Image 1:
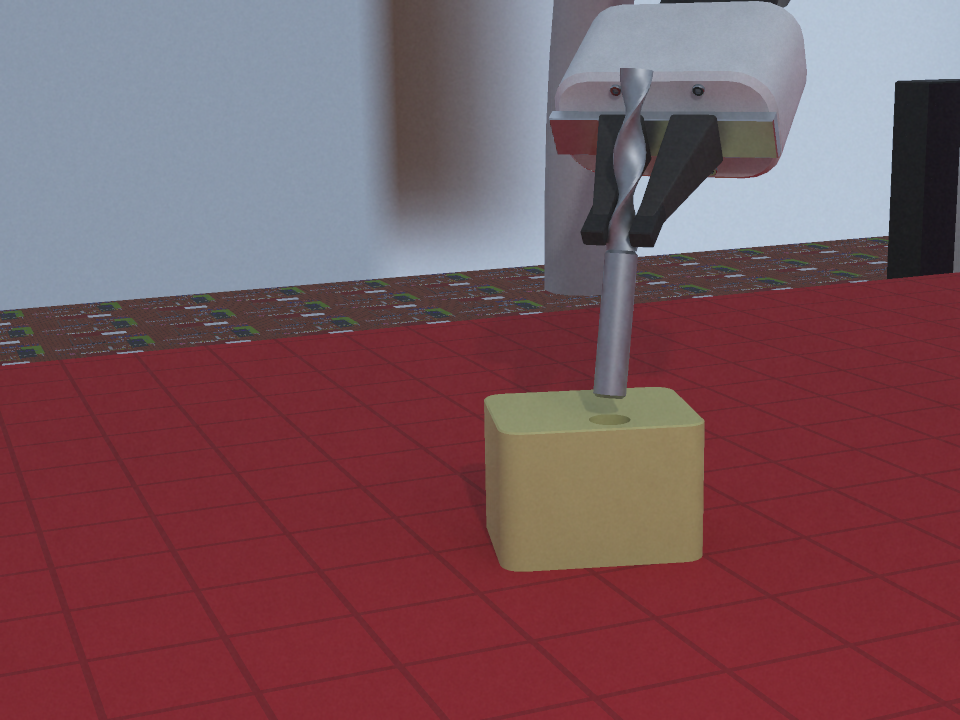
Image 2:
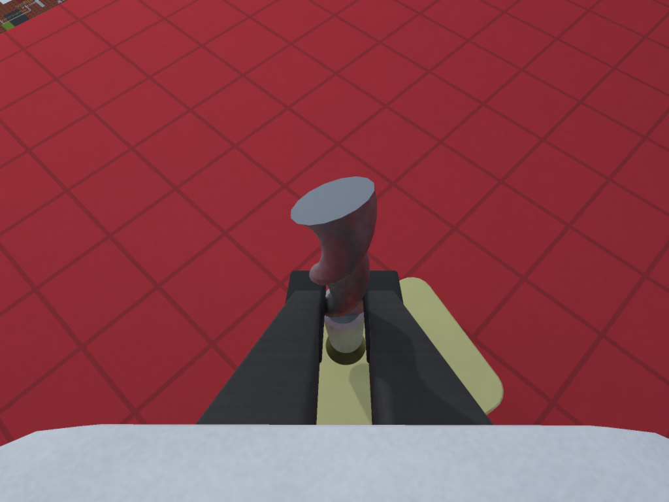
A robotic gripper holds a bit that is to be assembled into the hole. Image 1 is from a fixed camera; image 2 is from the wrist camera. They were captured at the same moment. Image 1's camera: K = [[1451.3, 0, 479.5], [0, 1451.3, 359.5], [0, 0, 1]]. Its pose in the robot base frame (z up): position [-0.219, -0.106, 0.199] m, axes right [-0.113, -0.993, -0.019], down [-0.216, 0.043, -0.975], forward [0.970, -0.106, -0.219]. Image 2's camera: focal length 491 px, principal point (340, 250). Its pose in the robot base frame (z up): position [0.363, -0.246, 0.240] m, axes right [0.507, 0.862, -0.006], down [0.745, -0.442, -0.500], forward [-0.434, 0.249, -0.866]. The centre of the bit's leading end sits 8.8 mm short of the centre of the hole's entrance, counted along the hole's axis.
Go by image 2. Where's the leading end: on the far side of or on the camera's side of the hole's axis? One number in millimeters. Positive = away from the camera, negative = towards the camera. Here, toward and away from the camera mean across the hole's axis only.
0.3
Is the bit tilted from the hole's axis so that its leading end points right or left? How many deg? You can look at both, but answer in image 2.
Right, 1 degree
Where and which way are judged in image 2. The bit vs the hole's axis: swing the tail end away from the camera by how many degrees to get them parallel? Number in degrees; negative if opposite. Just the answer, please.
12
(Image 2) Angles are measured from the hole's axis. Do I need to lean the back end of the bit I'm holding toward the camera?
No.
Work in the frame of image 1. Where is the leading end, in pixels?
(609, 397)
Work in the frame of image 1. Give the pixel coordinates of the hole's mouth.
(609, 419)
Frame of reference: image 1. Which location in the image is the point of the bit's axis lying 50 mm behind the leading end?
(620, 266)
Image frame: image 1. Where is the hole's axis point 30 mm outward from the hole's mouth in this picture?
(609, 342)
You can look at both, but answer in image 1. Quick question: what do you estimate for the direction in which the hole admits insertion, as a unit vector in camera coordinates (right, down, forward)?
[0.02, 0.98, 0.22]
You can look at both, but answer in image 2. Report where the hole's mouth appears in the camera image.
(345, 345)
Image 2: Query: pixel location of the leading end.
(345, 336)
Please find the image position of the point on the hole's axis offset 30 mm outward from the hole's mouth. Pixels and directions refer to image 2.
(346, 315)
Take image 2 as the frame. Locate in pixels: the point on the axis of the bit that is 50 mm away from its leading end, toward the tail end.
(343, 309)
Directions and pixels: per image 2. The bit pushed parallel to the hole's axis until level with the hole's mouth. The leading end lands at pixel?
(345, 344)
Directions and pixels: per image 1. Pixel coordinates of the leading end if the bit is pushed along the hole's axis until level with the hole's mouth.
(609, 419)
